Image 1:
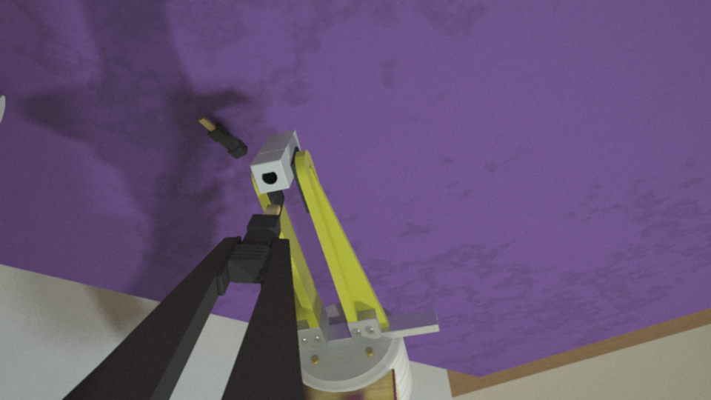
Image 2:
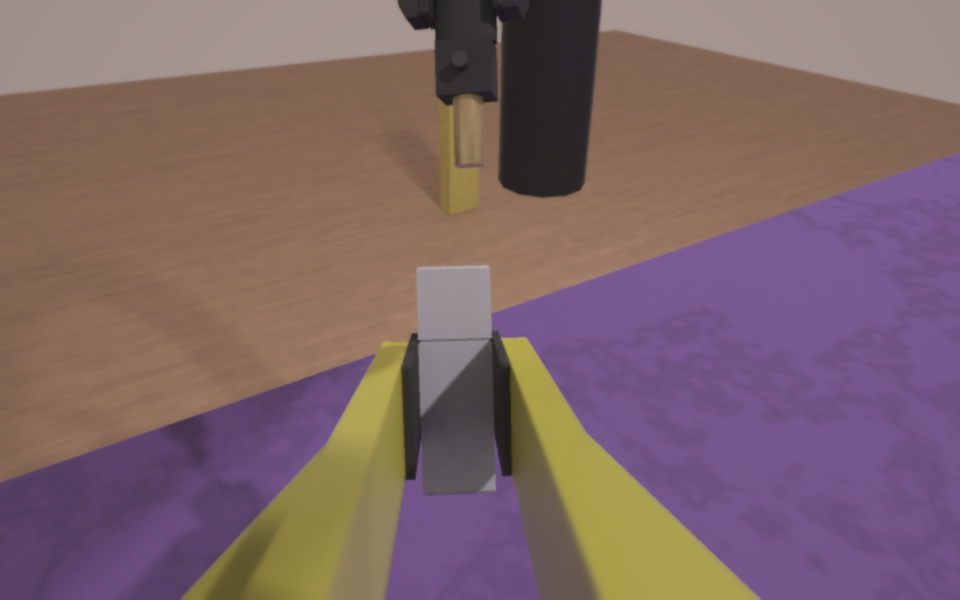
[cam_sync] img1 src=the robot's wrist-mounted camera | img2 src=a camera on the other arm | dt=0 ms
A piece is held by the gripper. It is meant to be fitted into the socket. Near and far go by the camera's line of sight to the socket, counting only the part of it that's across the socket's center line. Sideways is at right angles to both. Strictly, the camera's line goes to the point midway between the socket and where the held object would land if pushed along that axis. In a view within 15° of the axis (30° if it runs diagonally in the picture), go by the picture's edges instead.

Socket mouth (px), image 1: (269, 177)
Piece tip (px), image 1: (273, 208)
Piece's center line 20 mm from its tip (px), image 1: (263, 232)
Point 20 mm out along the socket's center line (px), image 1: (259, 197)
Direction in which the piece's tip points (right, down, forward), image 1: [0.04, -0.44, 0.90]
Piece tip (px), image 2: (469, 166)
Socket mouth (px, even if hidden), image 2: (453, 267)
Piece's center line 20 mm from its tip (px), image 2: (466, 60)
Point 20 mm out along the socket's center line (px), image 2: (450, 166)
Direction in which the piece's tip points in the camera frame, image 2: [0.03, 1.00, 0.02]
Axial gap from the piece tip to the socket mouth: 18.9 mm
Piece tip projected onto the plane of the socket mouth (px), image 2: (472, 266)
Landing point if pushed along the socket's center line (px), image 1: (281, 188)
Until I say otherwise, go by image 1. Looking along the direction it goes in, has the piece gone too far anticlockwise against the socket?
No
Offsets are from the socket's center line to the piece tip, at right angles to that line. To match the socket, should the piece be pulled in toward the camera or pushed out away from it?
Pulled in
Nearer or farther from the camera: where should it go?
nearer
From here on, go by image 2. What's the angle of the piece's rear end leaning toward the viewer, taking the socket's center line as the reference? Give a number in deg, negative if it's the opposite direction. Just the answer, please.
0
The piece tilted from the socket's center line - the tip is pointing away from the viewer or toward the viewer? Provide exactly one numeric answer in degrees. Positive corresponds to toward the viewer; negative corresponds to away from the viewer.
0
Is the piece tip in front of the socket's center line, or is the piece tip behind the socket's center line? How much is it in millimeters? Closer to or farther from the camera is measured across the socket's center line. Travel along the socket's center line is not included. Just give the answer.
6.4 mm in front
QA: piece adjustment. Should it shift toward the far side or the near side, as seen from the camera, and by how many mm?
Far side, 6.4 mm
